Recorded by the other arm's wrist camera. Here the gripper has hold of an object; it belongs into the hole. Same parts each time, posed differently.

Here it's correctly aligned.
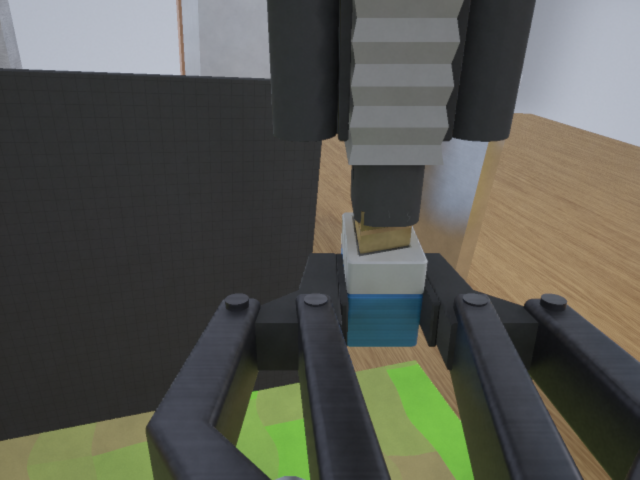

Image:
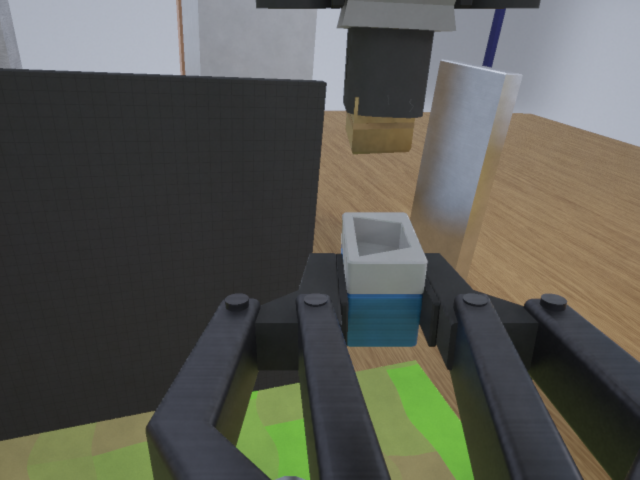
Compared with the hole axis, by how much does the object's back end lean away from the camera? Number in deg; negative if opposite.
3

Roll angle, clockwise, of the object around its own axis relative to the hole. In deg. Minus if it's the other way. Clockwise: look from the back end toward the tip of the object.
0
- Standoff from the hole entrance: 23.0 mm
